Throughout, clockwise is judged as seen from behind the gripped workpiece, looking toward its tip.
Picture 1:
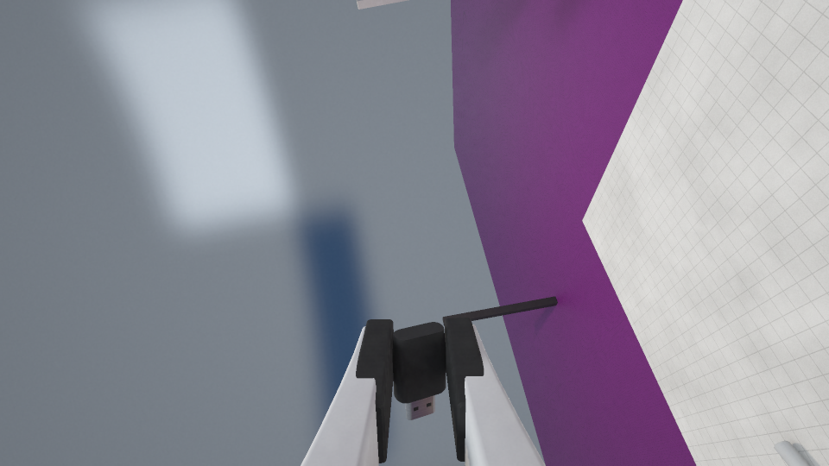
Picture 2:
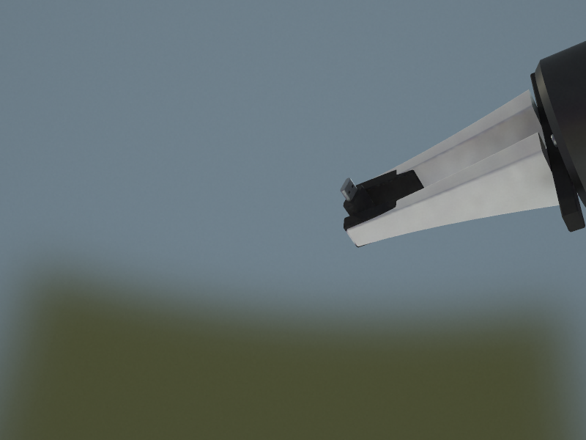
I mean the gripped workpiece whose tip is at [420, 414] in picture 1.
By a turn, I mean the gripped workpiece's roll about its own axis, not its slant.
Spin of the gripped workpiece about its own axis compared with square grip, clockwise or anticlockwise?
Anticlockwise
